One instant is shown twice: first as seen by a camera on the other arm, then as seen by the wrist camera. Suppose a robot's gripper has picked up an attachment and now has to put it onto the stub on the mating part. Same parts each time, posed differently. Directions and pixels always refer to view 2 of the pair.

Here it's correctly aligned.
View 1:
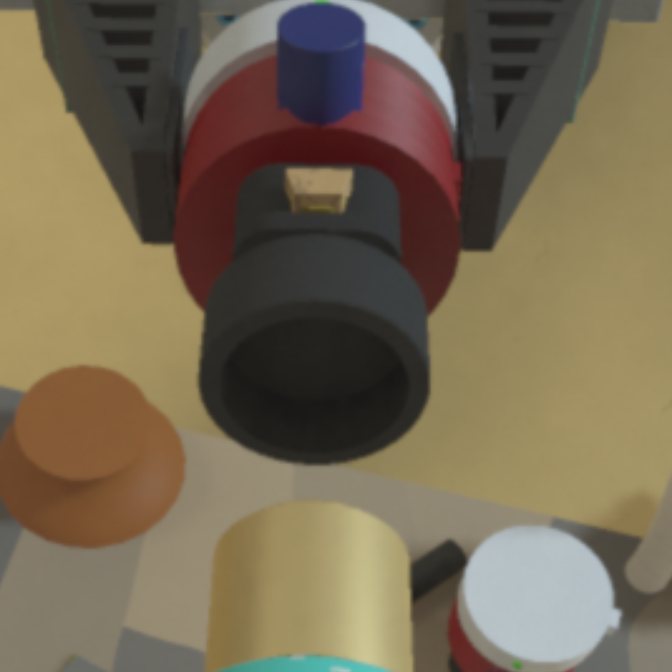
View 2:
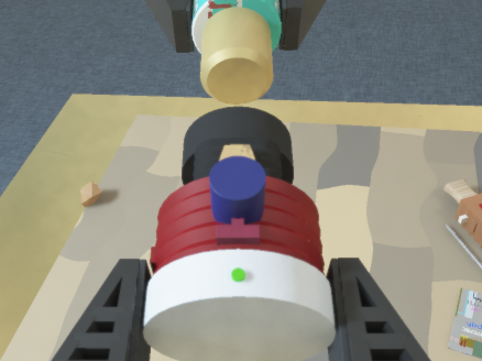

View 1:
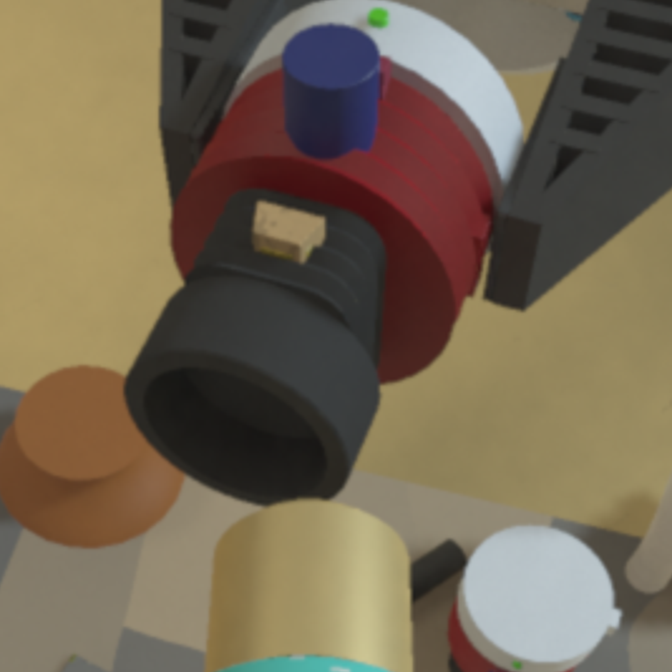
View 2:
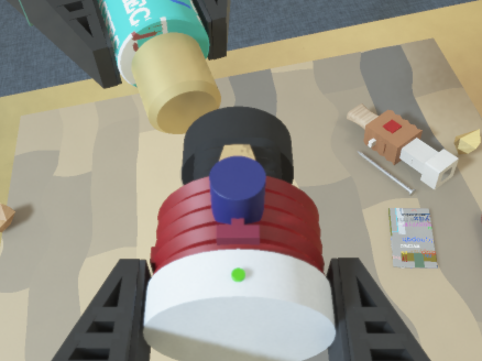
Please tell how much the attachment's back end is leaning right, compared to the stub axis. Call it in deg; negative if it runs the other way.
-17
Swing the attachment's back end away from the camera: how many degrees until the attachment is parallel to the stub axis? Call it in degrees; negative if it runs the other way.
11
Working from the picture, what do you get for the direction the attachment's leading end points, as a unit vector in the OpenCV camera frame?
[0.02, -0.83, 0.56]
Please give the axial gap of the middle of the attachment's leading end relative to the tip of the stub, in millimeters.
15.8 mm

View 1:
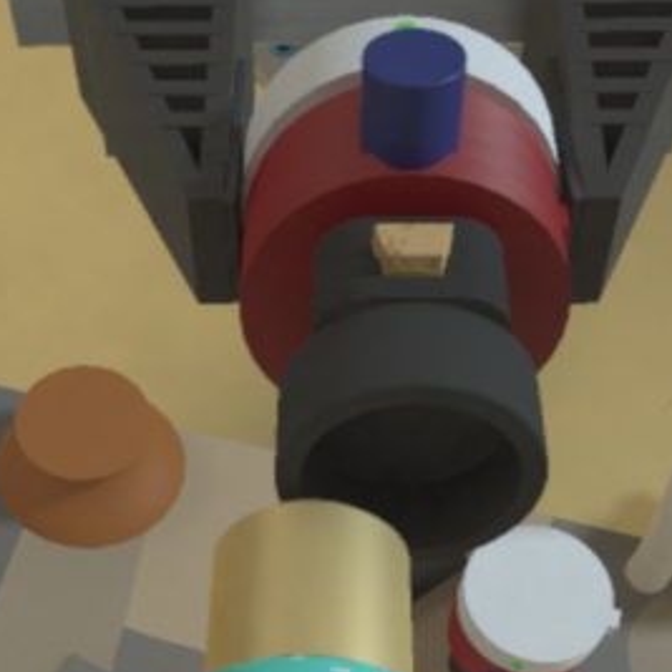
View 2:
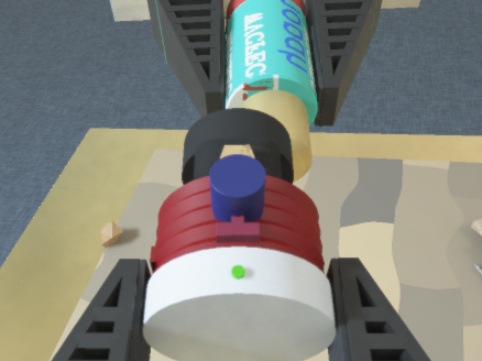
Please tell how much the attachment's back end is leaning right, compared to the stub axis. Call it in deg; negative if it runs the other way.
0
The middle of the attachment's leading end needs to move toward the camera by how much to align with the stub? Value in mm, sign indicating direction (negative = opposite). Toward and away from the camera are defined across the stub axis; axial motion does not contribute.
-10.7
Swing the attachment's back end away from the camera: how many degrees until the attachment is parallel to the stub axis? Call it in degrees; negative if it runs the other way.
0
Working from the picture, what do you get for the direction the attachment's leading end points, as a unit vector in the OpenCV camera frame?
[0.02, -0.82, 0.58]
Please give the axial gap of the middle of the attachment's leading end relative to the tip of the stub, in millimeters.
1.3 mm
